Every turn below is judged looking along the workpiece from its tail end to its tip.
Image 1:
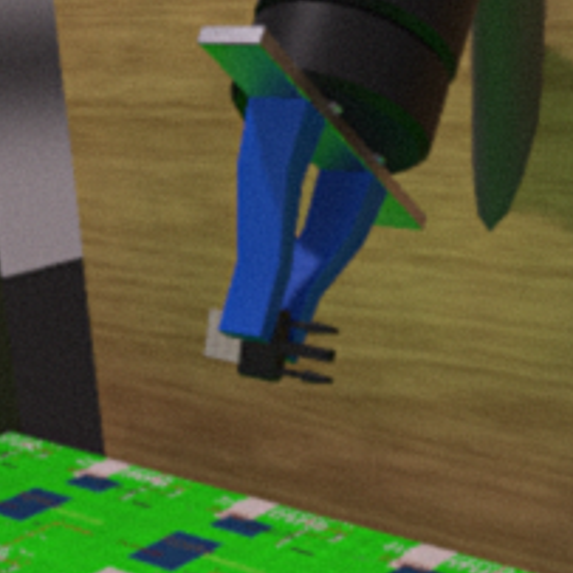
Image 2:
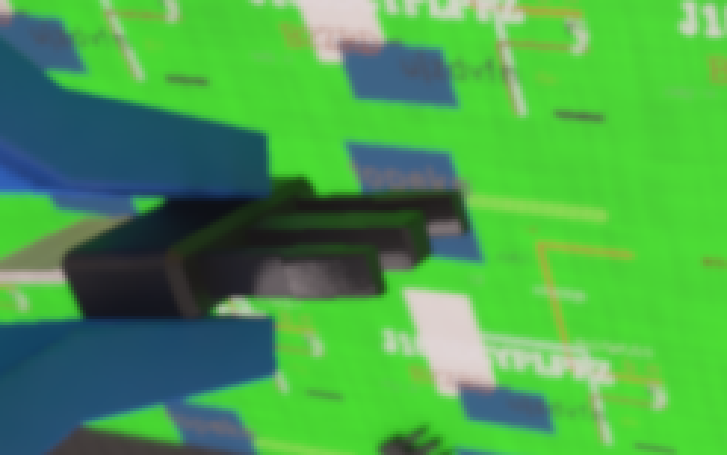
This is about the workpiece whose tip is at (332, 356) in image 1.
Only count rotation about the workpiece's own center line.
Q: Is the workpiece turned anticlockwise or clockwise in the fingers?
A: Clockwise
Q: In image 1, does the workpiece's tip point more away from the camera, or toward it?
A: Toward
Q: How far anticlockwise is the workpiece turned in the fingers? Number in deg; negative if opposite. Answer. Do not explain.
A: -22.1
